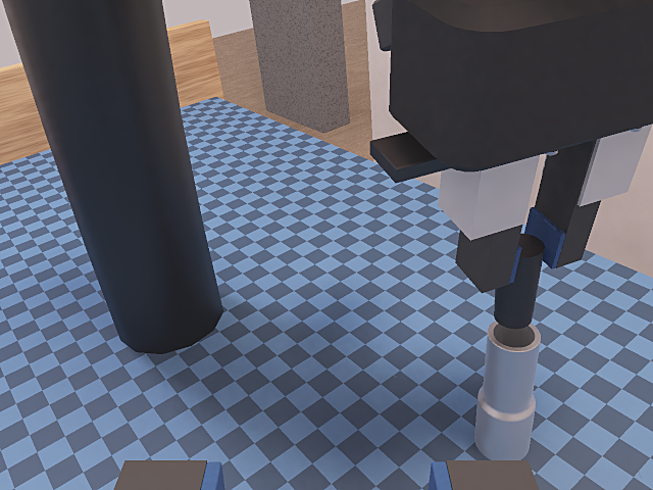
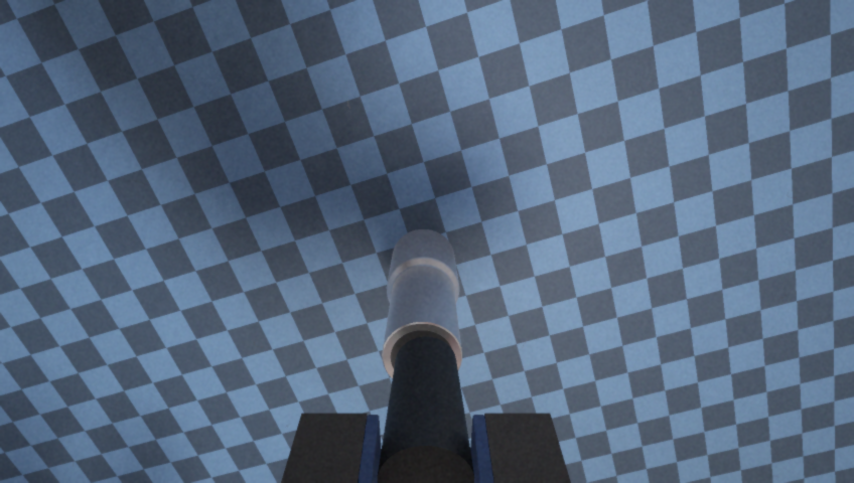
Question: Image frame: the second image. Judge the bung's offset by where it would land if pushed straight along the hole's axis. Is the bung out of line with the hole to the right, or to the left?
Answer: right
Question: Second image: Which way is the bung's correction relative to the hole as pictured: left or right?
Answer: Left
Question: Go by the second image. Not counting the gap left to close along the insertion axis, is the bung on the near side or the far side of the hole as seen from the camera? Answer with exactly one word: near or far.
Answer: near
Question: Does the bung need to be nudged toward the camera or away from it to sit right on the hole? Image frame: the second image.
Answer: Away from it
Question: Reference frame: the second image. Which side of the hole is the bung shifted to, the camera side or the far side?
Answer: The camera side, 3.3 mm.
